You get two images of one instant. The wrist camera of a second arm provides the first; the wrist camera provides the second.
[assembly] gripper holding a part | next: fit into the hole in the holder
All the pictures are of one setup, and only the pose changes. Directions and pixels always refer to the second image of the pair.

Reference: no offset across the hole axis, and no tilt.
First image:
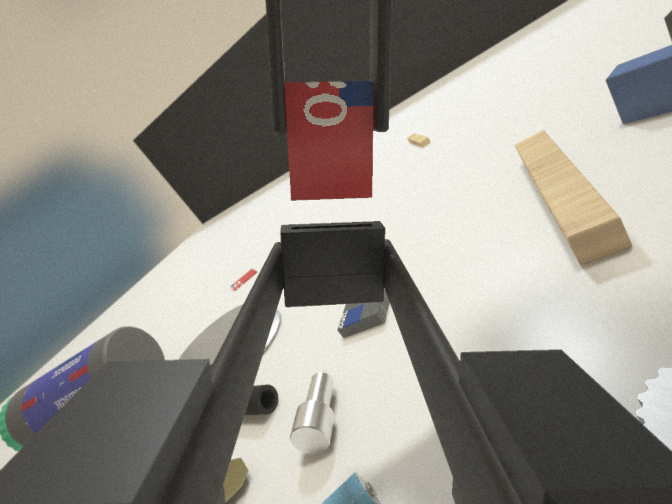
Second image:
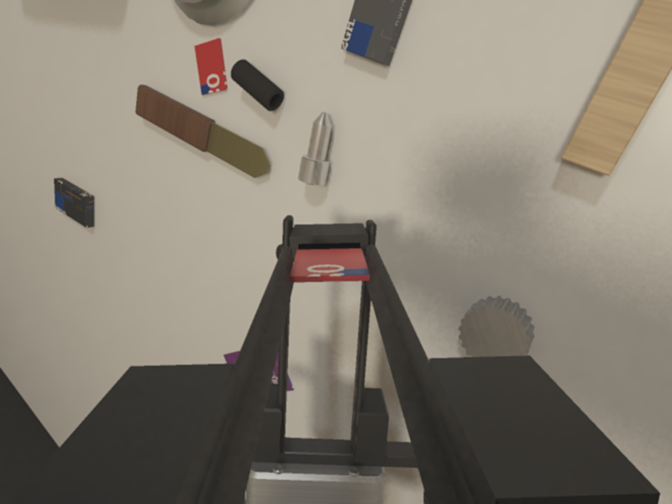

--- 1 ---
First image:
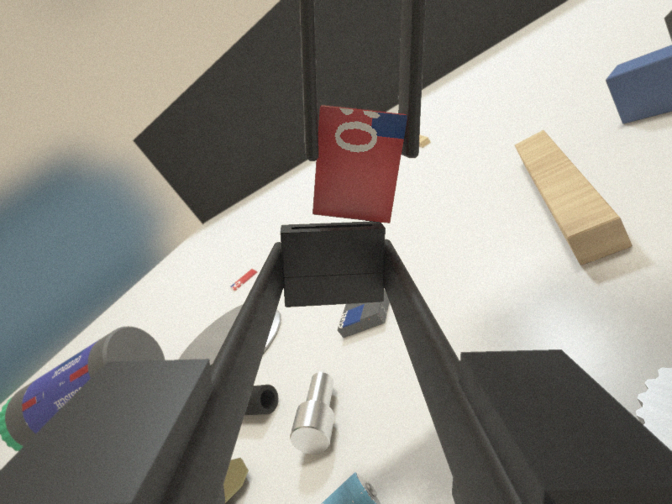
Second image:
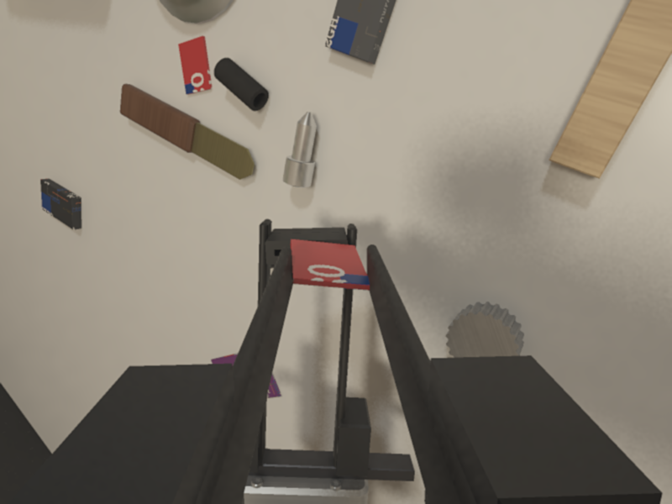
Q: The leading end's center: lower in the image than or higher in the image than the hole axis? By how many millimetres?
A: higher, 3 mm
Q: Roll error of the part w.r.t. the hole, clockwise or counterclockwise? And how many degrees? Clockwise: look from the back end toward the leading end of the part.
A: clockwise, 9.4°
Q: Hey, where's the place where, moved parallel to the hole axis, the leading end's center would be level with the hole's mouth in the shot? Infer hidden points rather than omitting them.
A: (322,243)

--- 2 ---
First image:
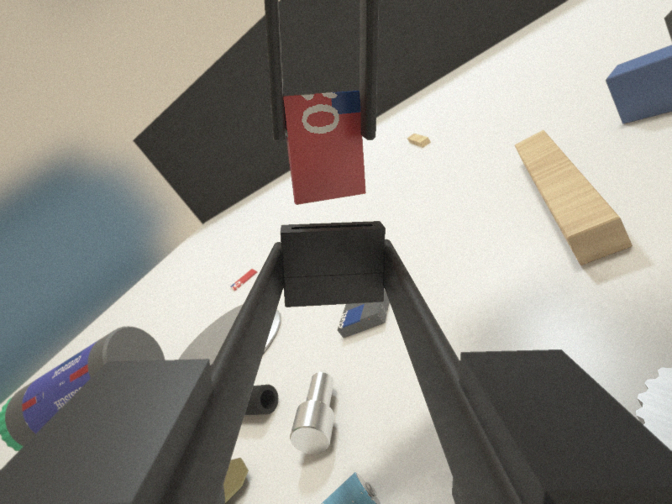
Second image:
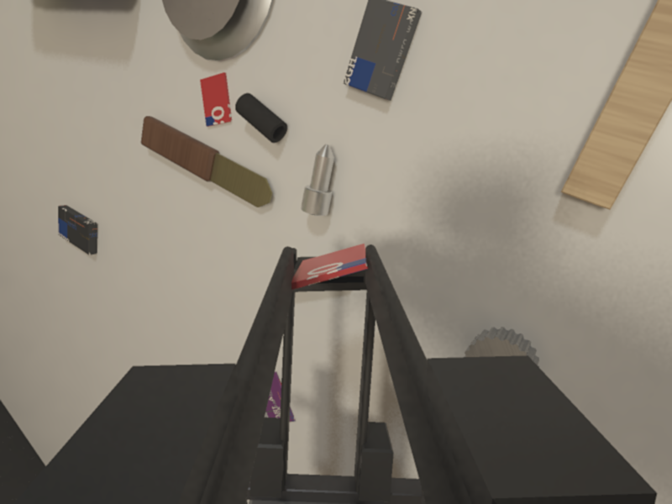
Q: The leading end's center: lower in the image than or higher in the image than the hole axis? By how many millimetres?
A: higher, 12 mm
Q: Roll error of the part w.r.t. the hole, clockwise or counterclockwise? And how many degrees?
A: counterclockwise, 15.6°
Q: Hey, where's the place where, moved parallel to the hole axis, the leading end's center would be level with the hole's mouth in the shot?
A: (333,251)

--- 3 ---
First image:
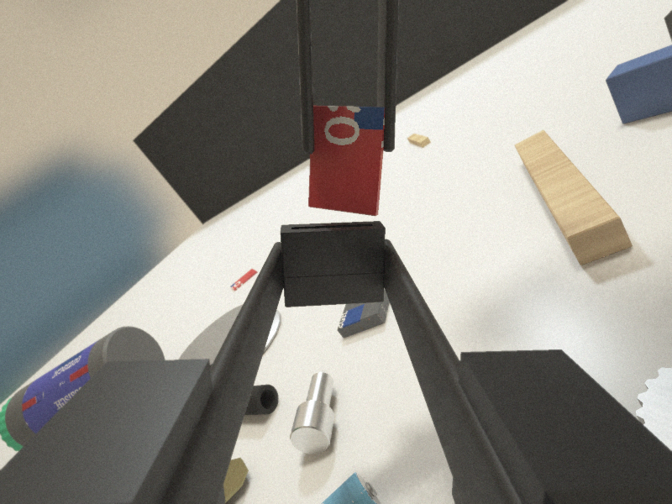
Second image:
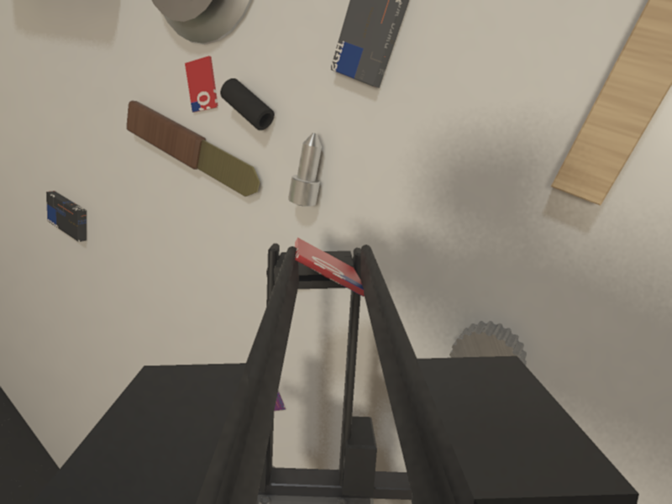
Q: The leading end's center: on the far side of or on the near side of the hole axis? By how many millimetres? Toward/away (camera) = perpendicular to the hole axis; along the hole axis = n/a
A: near side, 10 mm
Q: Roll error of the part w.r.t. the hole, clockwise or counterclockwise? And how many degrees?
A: clockwise, 31.4°
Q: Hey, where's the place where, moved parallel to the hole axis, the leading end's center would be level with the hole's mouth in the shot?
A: (324,253)
